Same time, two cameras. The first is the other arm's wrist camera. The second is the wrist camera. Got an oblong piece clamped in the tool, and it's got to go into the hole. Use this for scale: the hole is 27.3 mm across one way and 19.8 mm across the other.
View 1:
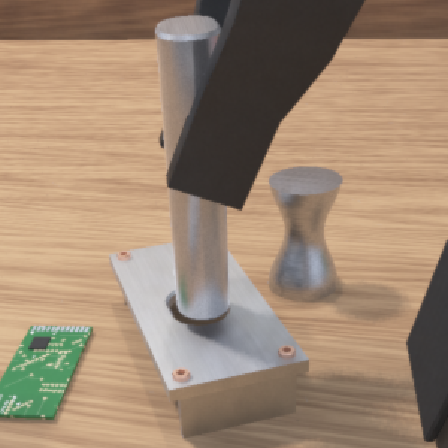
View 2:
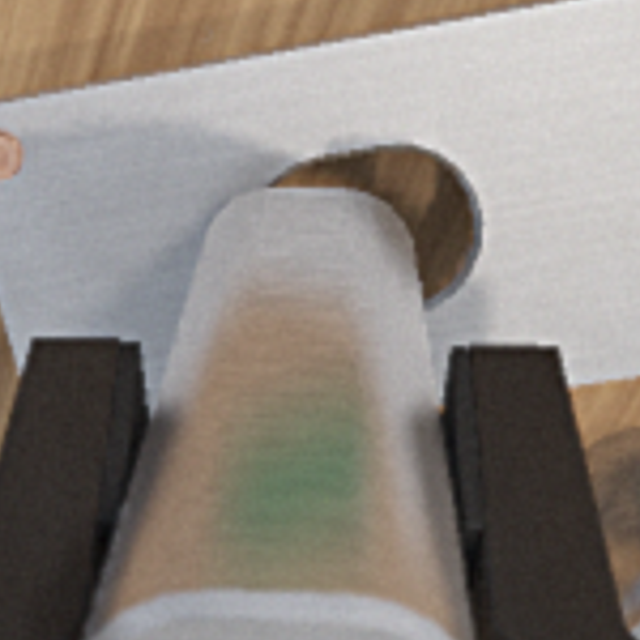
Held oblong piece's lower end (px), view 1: (202, 302)
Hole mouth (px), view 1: (197, 304)
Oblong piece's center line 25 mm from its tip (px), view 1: (199, 238)
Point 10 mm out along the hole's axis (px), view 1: (195, 280)
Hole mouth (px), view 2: (364, 238)
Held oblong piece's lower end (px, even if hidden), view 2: (308, 261)
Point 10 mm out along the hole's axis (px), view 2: (367, 264)
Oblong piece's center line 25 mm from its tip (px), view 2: (303, 335)
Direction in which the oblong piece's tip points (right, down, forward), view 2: [0.03, -0.53, 0.85]
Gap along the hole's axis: 5 mm
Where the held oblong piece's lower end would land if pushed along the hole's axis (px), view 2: (308, 249)
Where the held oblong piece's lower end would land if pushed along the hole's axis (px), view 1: (203, 313)
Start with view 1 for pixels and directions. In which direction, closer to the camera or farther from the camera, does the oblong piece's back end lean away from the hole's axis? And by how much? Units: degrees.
0.9° closer
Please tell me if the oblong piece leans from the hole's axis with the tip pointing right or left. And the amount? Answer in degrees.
0.4° left
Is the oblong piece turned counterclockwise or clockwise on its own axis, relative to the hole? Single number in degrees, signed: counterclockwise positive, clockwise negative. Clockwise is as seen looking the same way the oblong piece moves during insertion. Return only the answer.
-10.5
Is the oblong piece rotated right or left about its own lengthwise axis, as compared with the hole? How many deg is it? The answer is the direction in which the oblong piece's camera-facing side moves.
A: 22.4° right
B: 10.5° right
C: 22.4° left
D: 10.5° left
D
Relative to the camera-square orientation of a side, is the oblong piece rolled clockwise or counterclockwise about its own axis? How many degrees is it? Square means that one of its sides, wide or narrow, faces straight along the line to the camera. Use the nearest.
4.5° counterclockwise
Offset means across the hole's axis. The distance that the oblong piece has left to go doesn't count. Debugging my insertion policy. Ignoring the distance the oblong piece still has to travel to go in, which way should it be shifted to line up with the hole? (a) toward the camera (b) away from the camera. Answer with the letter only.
b
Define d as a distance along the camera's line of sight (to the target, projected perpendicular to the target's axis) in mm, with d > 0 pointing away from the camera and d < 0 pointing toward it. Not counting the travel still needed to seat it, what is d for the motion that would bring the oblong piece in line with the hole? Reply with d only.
7
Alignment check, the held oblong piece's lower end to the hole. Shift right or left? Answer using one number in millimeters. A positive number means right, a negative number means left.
-2
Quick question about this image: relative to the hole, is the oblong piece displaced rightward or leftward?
It's displaced rightward.
